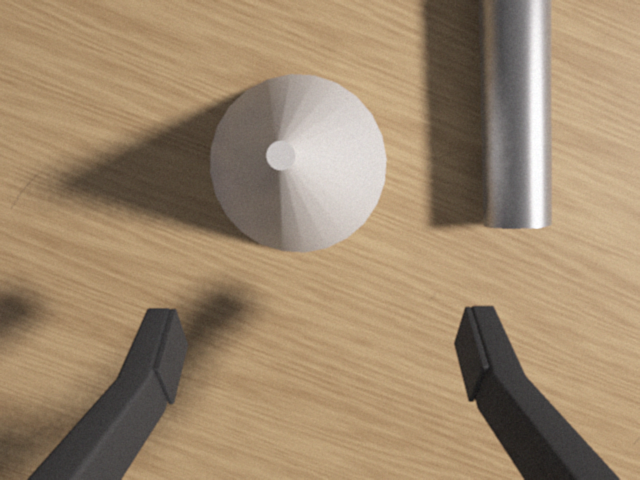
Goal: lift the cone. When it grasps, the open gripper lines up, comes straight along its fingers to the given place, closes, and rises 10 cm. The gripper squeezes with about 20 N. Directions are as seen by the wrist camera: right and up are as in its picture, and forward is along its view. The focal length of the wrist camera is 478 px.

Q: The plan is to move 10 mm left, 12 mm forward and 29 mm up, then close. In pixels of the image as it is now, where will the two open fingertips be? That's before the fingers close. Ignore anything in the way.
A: [161, 229] and [415, 227]

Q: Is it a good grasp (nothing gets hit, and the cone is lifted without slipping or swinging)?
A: No.

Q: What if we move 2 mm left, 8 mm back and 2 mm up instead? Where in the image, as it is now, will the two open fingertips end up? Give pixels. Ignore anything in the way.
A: [167, 325] and [458, 323]

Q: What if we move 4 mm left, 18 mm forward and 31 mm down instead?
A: [186, 409] and [432, 408]

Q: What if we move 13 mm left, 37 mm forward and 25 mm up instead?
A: [176, 242] and [395, 241]

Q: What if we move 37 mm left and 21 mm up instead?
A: [59, 255] and [335, 253]

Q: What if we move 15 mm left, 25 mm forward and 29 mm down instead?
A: [161, 395] and [396, 394]

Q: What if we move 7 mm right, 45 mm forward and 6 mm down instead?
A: [233, 321] and [443, 319]

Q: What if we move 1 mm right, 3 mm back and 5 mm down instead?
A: [182, 345] and [465, 343]

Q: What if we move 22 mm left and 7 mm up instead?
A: [108, 304] and [384, 302]
